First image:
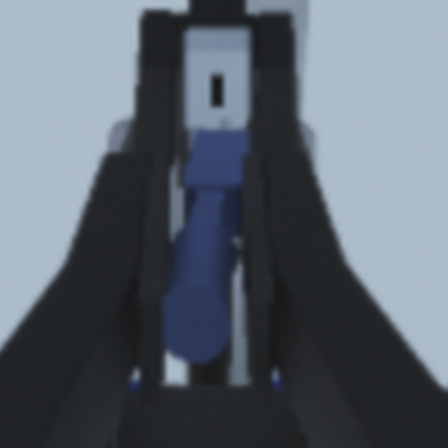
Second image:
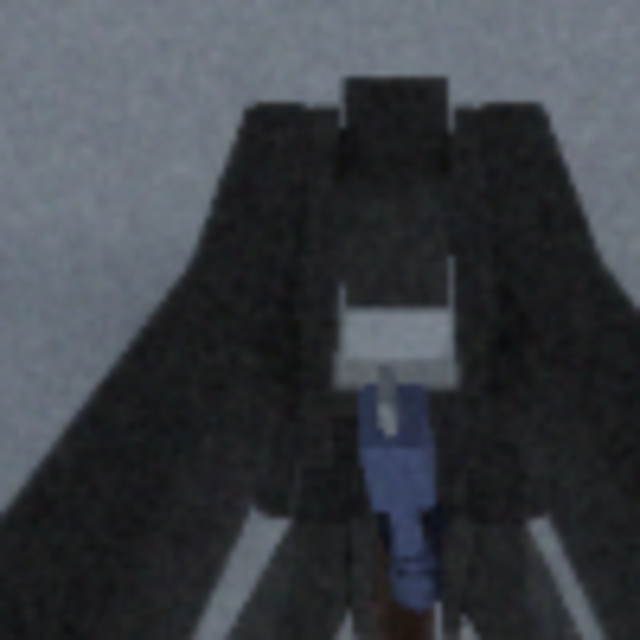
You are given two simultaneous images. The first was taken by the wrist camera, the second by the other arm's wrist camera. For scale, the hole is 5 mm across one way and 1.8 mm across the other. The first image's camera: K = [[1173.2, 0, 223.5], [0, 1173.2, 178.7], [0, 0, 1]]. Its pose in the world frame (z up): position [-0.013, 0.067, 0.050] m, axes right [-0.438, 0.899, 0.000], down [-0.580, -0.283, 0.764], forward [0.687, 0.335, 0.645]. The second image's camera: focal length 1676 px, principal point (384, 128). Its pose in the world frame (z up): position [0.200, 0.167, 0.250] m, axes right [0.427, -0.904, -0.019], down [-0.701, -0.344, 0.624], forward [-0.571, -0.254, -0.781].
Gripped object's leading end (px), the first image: (225, 134)

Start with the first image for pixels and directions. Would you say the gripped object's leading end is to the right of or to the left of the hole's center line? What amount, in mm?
Right, 1.1 mm

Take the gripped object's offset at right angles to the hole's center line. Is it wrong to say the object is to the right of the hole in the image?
No
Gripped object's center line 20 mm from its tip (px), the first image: (211, 212)
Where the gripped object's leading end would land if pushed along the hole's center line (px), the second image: (384, 294)
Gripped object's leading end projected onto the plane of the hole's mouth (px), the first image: (224, 83)

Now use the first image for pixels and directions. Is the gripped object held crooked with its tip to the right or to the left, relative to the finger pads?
Right
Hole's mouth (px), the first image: (217, 90)
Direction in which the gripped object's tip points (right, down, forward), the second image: [-0.09, -0.63, -0.77]
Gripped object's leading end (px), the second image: (385, 385)
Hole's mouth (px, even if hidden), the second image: (396, 305)
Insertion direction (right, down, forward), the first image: [-0.01, -0.54, 0.84]

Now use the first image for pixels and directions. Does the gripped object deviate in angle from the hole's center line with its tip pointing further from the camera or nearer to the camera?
Further
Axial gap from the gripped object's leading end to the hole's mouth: 13.8 mm
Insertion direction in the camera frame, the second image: [-0.01, -0.69, -0.72]

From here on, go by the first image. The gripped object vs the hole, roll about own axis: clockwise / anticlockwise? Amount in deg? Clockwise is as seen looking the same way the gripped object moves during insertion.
Hard to tell from this view: probably between 24° clockwise and 12° anticlockwise. A closer look or another angle would help.
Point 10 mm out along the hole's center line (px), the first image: (217, 127)
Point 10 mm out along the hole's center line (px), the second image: (396, 371)

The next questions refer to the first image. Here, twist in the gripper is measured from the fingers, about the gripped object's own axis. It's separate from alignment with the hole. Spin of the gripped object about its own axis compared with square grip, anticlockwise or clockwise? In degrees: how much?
Can't tell exactly from this view: somewhere between 19° clockwise and 17° anticlockwise. A closer look or another angle would help.

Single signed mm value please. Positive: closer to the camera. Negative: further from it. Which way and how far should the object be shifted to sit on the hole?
-1.1

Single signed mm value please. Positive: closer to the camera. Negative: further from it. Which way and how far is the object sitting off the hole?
1.1
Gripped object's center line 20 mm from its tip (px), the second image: (403, 483)

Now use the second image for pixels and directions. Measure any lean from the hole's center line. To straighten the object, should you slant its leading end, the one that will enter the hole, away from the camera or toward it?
away

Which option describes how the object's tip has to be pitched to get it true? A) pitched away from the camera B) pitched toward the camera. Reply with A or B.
A
